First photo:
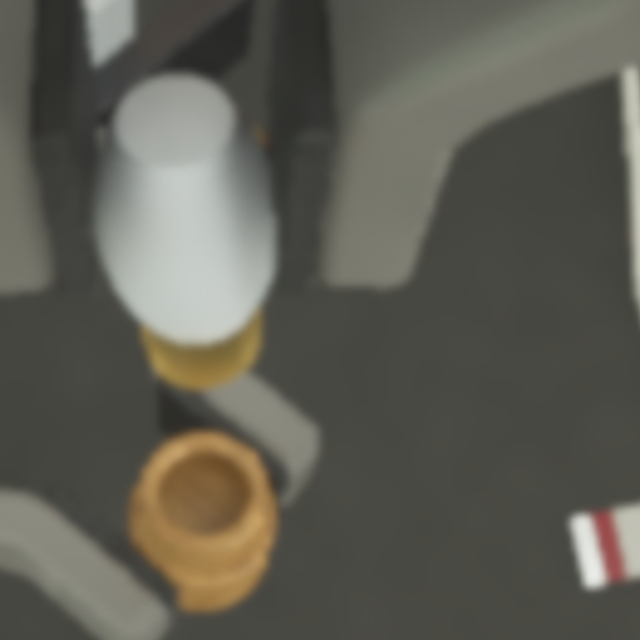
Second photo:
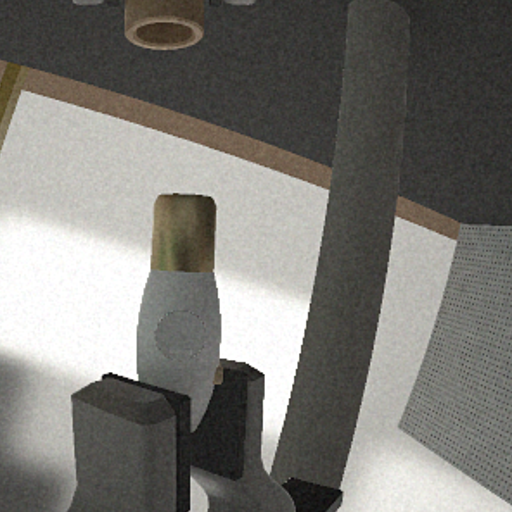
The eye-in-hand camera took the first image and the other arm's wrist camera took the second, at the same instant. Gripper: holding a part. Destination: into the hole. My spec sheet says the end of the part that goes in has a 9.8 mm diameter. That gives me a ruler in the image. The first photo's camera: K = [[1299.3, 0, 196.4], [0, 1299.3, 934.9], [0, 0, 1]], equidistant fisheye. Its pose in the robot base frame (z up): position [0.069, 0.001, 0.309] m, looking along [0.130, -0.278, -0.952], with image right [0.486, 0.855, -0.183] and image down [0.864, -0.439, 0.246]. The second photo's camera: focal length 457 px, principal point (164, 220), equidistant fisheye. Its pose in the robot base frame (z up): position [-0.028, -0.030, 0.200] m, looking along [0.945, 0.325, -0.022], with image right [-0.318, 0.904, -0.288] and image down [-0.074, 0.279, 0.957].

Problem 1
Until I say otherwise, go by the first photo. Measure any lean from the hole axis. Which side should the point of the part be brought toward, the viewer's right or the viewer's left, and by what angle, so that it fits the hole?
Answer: The viewer's left, 4°
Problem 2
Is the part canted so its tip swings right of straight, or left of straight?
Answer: Right
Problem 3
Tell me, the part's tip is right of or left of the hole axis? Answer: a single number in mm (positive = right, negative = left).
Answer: -1
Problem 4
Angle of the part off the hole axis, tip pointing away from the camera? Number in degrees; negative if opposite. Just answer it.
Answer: 0
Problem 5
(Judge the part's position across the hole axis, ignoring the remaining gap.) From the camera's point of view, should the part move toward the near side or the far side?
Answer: Toward the near side.
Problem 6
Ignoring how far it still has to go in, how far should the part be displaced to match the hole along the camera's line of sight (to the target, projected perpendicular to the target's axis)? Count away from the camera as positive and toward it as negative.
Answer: -5 mm
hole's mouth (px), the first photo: (204, 491)
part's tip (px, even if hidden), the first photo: (203, 344)
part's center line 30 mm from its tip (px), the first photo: (181, 174)
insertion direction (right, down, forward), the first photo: [-0.02, -0.04, 1.00]
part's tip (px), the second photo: (185, 197)
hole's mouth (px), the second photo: (164, 35)
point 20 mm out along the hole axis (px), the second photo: (164, 145)
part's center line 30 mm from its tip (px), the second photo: (175, 386)
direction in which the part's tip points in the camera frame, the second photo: [0.05, -1.00, 0.06]
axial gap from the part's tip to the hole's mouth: 29 mm
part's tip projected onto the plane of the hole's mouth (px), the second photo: (184, 26)
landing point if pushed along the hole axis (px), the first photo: (197, 447)
